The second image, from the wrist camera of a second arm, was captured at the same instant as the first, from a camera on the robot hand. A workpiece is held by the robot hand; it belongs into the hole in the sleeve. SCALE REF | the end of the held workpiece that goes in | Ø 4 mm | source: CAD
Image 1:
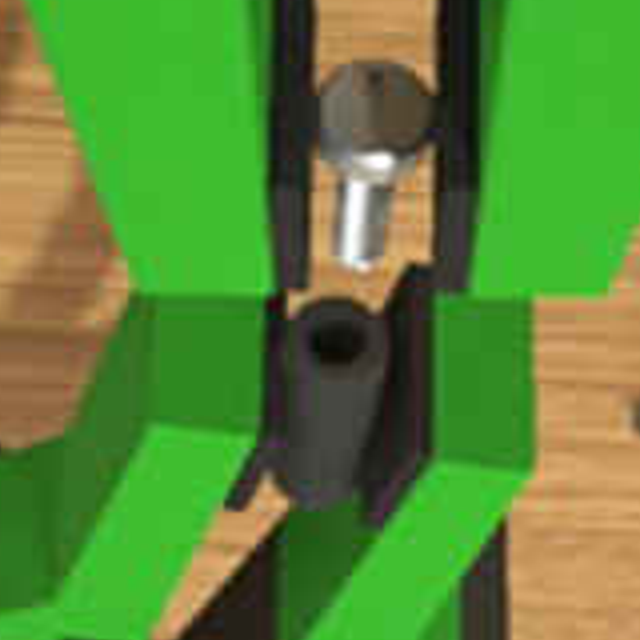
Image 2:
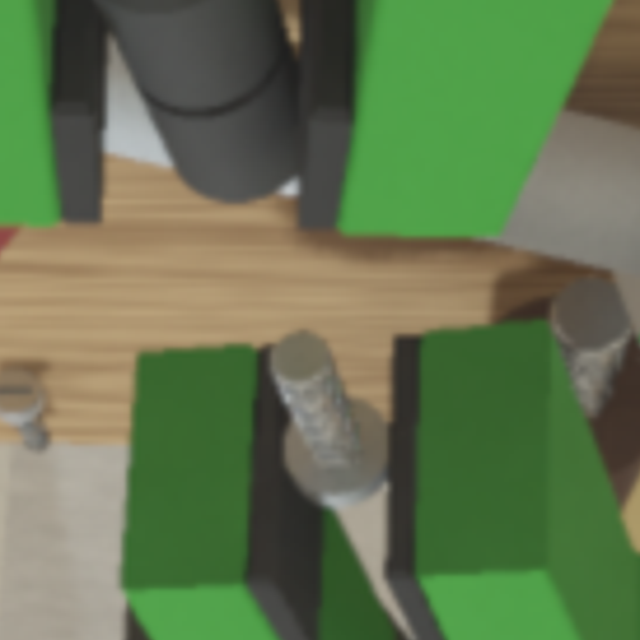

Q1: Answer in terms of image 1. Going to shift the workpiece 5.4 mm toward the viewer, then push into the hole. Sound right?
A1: No. That move goes the wrong way. Swing the workpiece's rear end 5° away from the viewer, pivoting on its tip. Shift the workpiece 5.4 mm away from the viewer. Then slide it straight in.
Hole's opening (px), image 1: [337, 338]
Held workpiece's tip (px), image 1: [358, 244]
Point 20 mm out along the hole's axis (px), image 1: [359, 202]
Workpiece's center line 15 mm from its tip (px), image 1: [372, 135]
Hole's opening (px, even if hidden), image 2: [241, 135]
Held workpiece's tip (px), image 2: [300, 356]
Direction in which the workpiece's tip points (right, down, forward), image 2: [-0.22, -0.27, -0.94]
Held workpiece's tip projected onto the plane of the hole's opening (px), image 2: [244, 224]
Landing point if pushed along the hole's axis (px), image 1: [332, 397]

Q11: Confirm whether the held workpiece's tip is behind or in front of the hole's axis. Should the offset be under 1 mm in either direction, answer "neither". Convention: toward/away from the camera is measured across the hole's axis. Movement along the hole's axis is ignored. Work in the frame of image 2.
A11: In front

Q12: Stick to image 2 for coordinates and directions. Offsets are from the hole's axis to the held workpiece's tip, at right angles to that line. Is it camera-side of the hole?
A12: Yes.
